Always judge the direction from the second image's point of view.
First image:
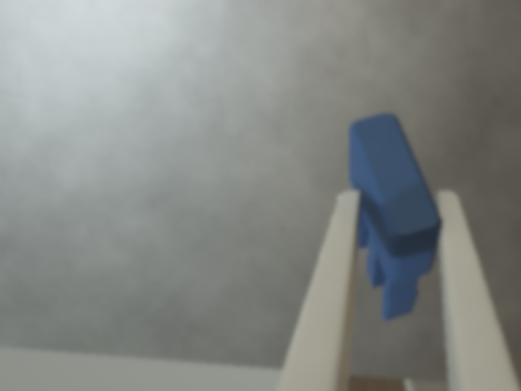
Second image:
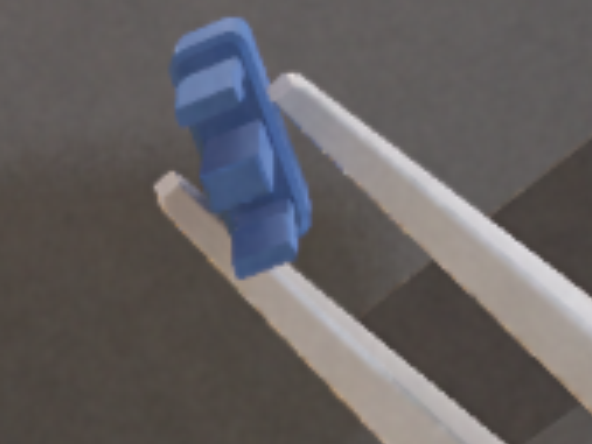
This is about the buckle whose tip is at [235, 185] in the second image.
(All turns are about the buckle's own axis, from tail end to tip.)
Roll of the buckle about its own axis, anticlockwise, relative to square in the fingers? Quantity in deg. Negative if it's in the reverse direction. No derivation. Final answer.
-20
